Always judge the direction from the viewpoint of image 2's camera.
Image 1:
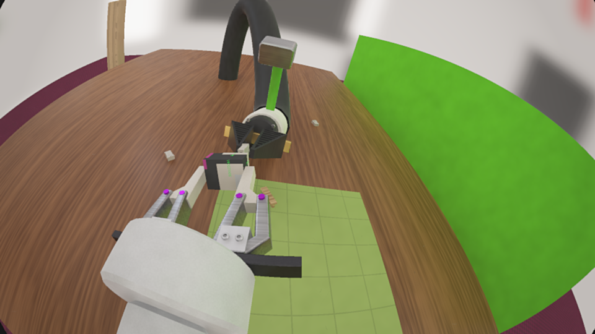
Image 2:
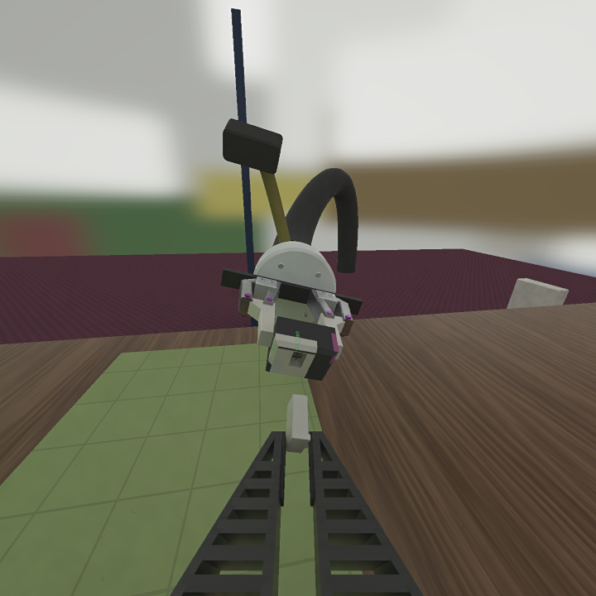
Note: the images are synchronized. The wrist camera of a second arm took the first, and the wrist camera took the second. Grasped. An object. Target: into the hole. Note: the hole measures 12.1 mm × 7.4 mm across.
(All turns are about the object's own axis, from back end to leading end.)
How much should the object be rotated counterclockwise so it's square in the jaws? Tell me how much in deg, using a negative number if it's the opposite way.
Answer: 15
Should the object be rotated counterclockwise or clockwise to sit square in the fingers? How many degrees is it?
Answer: Counterclockwise, 15°
